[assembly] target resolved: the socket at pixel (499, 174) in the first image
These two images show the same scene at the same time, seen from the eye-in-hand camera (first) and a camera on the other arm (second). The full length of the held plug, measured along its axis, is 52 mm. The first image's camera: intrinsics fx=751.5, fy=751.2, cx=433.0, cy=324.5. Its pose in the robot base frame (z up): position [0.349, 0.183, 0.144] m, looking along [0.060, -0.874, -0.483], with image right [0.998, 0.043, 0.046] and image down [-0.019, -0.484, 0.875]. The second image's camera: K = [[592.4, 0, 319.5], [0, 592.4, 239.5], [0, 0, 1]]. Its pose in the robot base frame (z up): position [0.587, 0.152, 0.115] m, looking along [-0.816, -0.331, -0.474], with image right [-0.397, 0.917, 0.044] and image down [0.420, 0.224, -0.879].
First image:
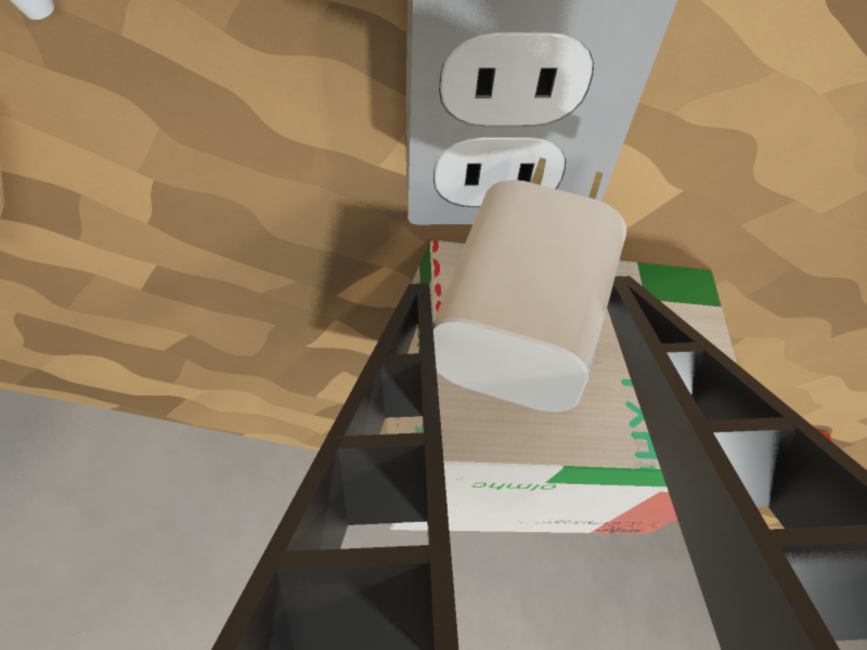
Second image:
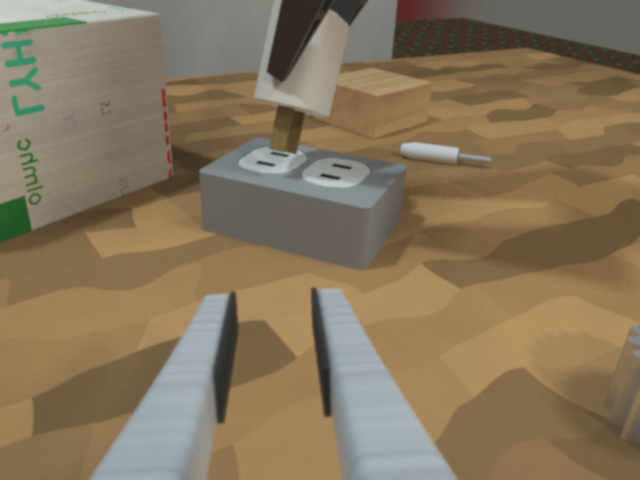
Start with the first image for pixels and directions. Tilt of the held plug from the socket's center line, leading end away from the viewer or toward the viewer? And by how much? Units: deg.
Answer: Away, 8°

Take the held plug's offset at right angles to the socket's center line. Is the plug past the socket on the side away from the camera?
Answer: No

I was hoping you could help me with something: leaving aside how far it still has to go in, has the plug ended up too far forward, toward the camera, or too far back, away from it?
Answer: forward

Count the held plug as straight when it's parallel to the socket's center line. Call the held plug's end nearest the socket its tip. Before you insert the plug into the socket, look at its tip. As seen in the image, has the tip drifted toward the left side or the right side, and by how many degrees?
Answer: The right side, 20 degrees

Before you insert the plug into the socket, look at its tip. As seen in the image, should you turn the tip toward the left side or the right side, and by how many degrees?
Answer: The left side, 20 degrees

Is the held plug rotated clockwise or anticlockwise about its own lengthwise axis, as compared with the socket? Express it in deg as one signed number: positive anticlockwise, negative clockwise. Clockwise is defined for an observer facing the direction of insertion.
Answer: 2

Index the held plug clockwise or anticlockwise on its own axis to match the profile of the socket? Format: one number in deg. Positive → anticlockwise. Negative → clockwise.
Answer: -2
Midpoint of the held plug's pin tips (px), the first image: (569, 173)
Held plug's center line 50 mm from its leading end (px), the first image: (508, 358)
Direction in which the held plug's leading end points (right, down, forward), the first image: [0.32, -0.80, 0.50]
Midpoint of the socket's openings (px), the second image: (273, 158)
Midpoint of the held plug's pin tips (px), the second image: (282, 151)
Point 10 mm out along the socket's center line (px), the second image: (273, 136)
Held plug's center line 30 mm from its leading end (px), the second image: (299, 74)
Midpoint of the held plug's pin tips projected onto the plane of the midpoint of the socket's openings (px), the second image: (282, 174)
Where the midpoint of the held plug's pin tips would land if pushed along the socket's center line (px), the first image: (563, 141)

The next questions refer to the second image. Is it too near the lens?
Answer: Yes

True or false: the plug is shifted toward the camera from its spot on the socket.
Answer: True
